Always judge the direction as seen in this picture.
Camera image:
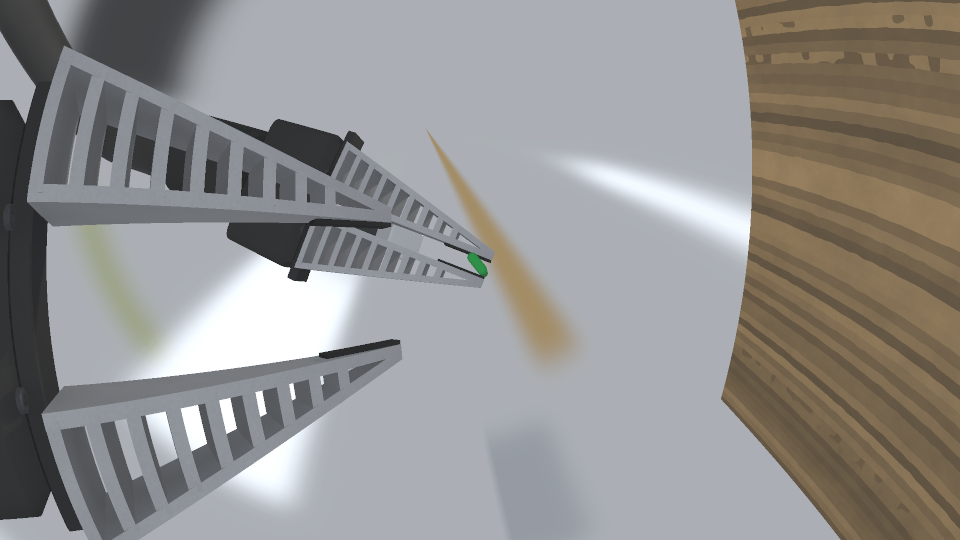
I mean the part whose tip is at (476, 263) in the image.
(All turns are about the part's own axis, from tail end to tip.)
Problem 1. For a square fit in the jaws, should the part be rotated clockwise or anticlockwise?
anticlockwise
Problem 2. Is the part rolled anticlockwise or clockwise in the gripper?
clockwise
